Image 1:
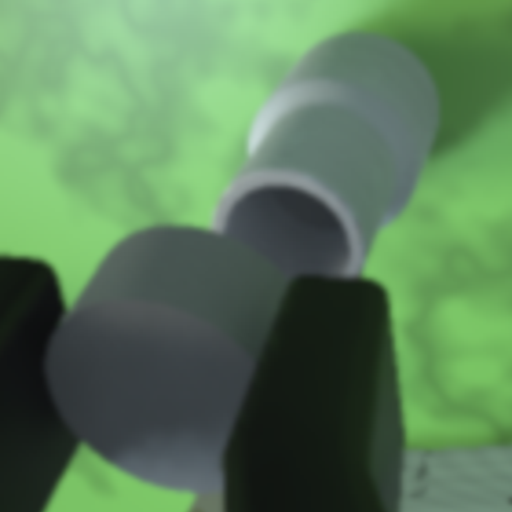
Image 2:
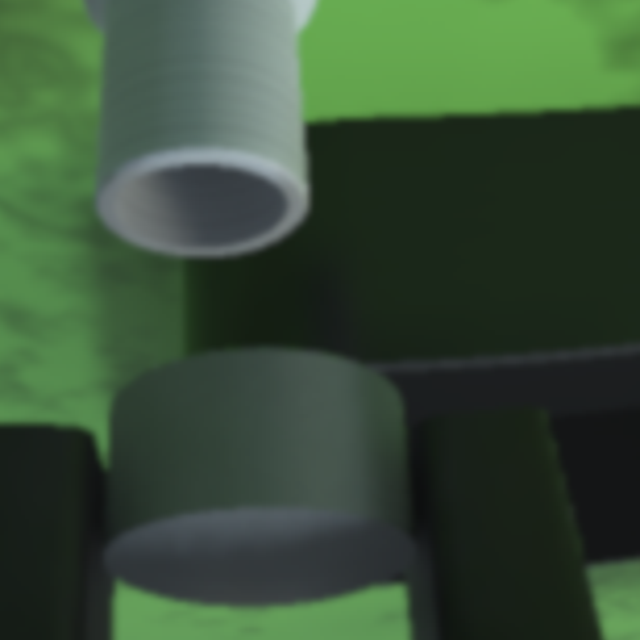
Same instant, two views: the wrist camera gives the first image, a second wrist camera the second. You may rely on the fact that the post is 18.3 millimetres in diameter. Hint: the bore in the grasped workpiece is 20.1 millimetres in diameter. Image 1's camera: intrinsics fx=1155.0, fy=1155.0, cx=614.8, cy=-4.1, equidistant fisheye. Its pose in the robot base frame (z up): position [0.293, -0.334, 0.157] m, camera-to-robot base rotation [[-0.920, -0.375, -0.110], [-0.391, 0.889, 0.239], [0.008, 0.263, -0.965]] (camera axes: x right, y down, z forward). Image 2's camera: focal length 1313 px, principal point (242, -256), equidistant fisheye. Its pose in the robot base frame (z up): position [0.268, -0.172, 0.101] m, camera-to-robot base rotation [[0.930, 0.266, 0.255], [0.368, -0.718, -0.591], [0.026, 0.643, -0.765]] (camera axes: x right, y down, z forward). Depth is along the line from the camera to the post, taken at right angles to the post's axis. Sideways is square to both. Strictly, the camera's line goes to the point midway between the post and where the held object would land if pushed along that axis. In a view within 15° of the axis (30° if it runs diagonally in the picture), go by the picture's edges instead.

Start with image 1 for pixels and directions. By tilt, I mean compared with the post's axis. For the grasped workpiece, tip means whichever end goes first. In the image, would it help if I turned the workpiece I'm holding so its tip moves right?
Yes
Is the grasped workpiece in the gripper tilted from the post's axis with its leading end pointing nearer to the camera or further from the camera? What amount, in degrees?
nearer, 4°
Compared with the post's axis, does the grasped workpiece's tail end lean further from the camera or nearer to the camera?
further
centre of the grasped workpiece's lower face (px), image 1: (200, 320)
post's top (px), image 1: (286, 244)
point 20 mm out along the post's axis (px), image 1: (236, 336)
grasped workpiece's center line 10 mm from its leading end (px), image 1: (170, 383)
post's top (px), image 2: (201, 208)
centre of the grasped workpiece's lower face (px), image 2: (255, 414)
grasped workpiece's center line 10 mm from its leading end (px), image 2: (258, 529)
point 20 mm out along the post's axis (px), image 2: (203, 425)
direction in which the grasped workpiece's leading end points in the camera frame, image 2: [-0.02, -0.57, 0.82]
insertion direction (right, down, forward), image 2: [-0.03, -0.64, 0.77]
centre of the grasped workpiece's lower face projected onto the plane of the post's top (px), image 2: (248, 212)
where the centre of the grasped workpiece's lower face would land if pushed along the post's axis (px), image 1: (251, 236)
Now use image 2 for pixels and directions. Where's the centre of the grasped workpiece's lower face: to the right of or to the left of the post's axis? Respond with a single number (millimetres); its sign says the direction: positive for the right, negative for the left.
4.1
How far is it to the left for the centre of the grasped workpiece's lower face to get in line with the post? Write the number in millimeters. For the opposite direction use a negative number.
4.1
